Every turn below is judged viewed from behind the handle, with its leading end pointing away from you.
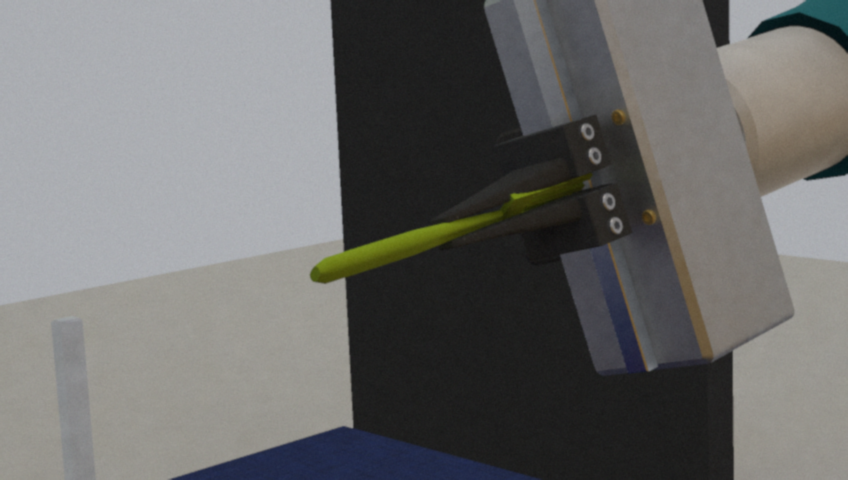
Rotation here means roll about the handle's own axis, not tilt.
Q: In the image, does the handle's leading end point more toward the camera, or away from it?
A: toward
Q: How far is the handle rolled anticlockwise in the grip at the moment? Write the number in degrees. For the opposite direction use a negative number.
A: -30
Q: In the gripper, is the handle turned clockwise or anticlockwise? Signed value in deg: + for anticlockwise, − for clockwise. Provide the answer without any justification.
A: -30
